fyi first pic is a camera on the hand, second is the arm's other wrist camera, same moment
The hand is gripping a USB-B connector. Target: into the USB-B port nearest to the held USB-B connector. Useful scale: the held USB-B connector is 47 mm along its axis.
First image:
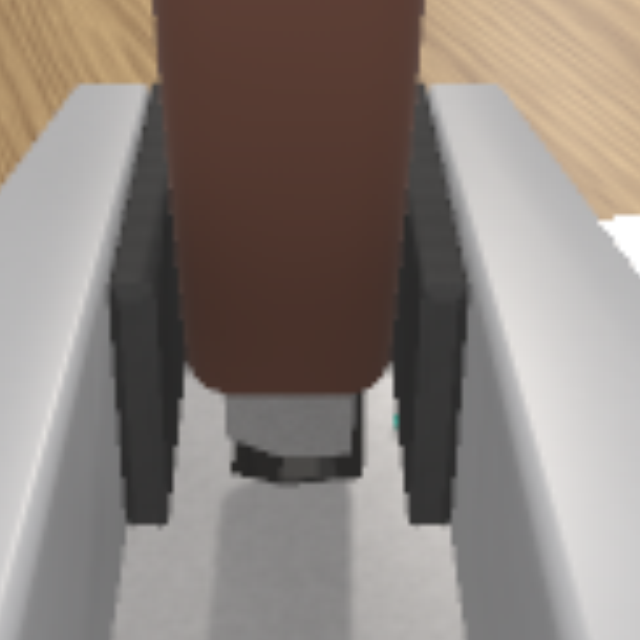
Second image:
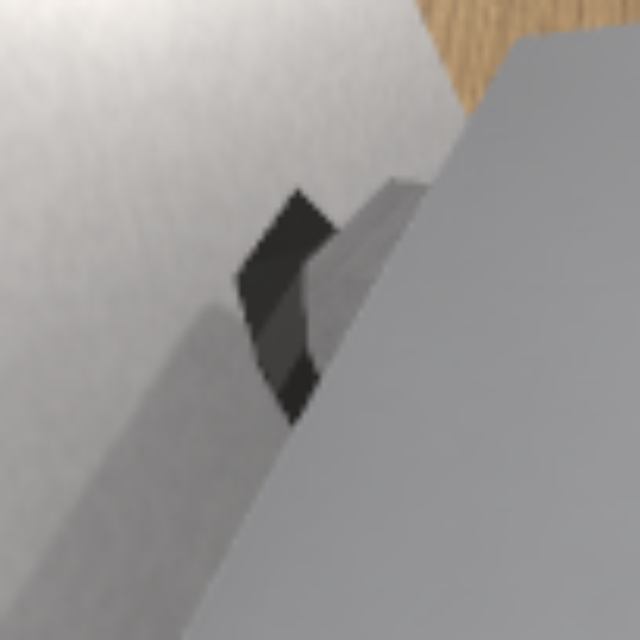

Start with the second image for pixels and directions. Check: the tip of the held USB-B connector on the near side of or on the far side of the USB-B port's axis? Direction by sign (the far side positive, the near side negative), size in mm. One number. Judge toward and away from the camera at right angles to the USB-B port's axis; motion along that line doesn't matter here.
0.1

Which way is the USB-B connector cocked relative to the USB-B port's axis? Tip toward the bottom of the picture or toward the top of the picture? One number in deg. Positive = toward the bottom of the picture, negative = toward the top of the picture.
-17

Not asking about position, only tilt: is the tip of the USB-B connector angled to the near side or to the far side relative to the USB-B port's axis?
far side

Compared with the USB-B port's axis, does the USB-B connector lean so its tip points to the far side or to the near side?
far side
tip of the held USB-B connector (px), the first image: [288, 400]
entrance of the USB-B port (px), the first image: [298, 433]
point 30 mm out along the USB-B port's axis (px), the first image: [196, 11]
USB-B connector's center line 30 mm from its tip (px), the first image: [288, 53]
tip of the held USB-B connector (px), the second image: [369, 298]
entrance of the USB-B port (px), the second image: [312, 316]
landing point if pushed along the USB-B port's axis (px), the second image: [312, 308]
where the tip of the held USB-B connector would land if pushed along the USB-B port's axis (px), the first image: [296, 430]
